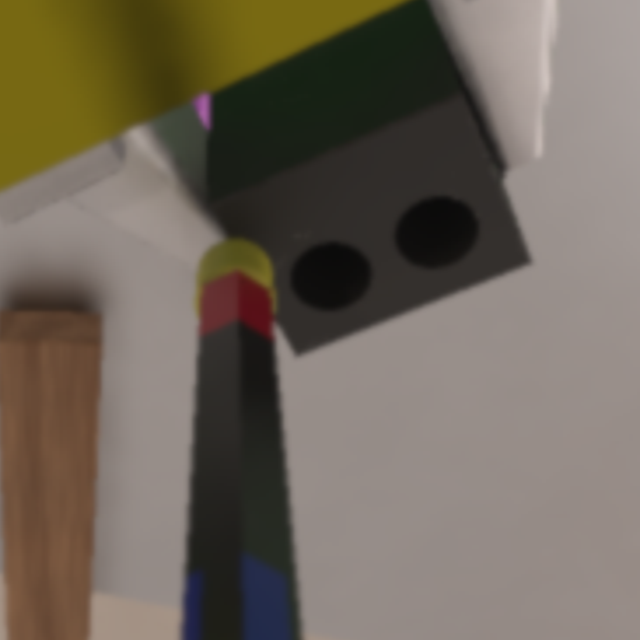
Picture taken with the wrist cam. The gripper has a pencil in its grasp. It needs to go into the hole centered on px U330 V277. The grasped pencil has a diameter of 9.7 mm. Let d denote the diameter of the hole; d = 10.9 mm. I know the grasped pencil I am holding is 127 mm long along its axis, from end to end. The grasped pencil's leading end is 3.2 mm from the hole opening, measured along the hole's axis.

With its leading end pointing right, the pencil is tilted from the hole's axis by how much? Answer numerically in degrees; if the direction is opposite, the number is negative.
-1

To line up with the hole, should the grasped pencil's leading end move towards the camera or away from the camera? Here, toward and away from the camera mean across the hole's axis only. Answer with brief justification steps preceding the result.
Leading end at (234, 272), hole at (330, 277)
Gap along the axis ≈ 3.2 mm
Pushed straight in, it lands at (234, 259)
Its miss has a component of 25.7 px towards the camera
Scale that way ≈ 6.44 px/mm
Offset = 25.7 / 6.44 = 4.0 mm
Answer: away

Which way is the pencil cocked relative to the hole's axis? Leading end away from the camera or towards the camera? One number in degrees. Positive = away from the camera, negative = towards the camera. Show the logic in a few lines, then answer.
If it were straight, the pencil would be seen about 33° from end-on
It's seen about 19° from end-on
Its rear end leans 33 - 19 = 14° towards the camera, so its leading end points away from the camera
Answer: 14
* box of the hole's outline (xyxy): [289, 241, 372, 310]
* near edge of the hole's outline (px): (329, 241)
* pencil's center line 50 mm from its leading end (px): (236, 446)
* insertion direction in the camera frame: [0.01, -0.62, 0.78]
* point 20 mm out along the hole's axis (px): (342, 368)
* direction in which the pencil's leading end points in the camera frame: [0.02, -0.41, 0.91]
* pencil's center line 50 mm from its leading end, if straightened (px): (239, 551)
